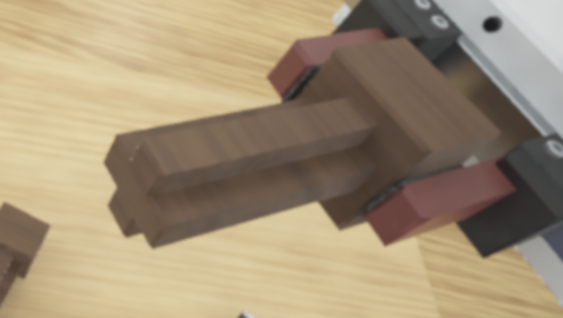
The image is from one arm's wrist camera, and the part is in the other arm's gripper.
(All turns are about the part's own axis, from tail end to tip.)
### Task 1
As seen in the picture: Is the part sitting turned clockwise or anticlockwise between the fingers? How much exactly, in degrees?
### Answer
4° anticlockwise
